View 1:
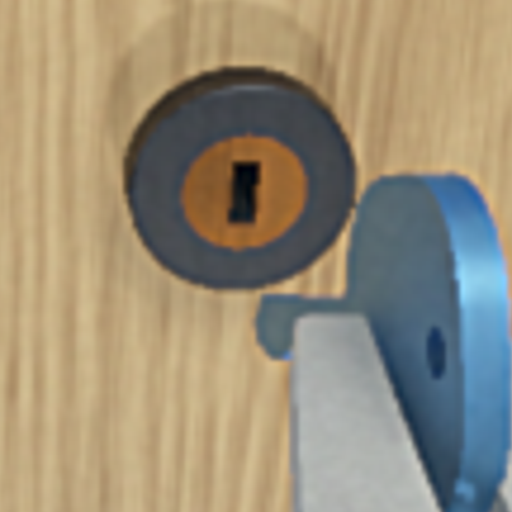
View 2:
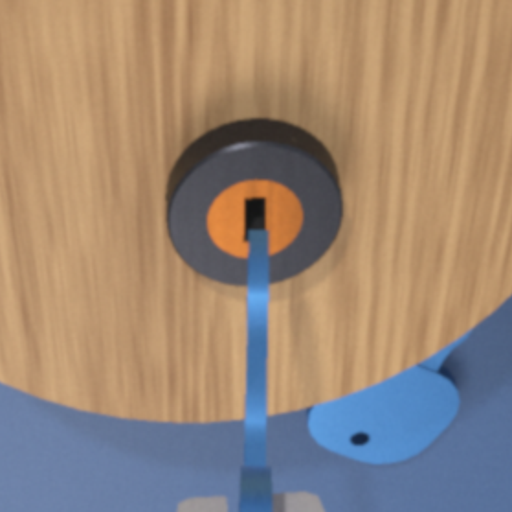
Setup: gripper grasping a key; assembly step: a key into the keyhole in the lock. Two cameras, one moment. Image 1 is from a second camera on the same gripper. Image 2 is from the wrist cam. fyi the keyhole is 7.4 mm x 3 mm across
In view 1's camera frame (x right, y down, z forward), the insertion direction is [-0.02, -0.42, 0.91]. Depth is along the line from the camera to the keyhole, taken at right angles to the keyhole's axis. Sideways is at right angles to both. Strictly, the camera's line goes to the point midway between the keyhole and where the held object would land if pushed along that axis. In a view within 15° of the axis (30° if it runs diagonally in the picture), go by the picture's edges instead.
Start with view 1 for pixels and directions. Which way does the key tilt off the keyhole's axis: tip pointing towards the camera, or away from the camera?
away

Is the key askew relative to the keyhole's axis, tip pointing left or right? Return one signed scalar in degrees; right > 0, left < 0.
-14

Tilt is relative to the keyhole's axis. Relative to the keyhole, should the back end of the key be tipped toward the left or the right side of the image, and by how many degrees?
Toward the left side, 14 degrees

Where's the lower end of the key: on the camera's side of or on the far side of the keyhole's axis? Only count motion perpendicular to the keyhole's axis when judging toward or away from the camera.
far side

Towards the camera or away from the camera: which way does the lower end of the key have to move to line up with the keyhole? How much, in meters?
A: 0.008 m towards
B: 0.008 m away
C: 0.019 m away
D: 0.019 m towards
A

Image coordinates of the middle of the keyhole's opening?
(244, 192)

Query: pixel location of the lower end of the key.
(267, 328)

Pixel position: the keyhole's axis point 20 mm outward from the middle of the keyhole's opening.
(281, 282)

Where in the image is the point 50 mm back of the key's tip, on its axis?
(447, 350)

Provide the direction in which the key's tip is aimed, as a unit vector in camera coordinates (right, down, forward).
[-0.08, 0.05, 1.00]

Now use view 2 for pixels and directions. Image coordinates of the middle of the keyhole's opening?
(254, 219)

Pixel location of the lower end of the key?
(258, 233)

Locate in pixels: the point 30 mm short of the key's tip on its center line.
(254, 467)

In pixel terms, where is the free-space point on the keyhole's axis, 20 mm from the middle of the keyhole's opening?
(264, 319)

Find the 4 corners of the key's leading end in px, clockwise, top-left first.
(248, 229), (269, 229), (268, 237), (248, 236)

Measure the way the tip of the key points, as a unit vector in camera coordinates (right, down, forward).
[0.03, -0.98, 0.20]

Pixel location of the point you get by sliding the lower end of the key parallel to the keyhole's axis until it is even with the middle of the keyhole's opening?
(252, 166)

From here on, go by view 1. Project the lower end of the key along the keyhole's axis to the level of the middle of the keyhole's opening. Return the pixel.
(242, 265)
